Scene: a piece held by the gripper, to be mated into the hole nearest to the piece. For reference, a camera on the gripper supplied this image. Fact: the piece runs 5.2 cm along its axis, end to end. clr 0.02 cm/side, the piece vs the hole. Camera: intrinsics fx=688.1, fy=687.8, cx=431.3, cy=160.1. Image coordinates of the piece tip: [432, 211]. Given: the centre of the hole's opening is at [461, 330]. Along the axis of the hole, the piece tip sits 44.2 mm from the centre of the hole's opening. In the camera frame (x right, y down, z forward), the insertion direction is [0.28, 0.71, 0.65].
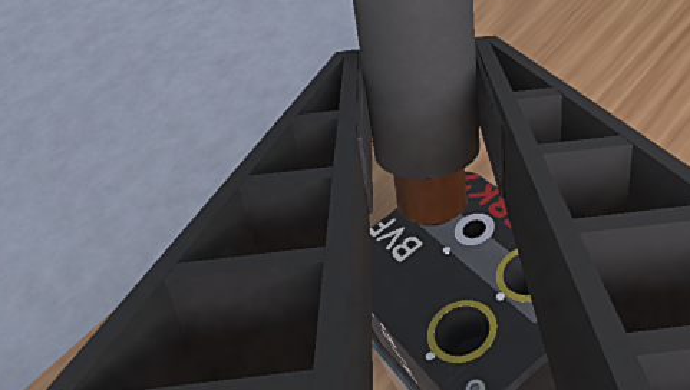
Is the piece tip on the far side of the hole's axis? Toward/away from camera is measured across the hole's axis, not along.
No

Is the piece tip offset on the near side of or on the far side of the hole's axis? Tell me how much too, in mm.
4 mm to the near side

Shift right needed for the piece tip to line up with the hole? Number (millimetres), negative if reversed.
-5

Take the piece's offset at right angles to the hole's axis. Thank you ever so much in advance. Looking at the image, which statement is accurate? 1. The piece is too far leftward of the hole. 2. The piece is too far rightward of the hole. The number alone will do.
2

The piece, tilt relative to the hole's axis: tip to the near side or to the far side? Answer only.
Near side

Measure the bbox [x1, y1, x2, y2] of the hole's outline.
[434, 306, 489, 356]

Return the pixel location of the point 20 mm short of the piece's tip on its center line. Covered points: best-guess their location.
[424, 121]

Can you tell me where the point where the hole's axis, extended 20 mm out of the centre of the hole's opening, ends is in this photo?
[438, 280]

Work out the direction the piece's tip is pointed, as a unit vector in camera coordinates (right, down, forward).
[0.08, 0.85, 0.53]

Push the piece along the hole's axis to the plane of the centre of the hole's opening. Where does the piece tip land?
[486, 335]

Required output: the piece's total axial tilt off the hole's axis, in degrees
15.8
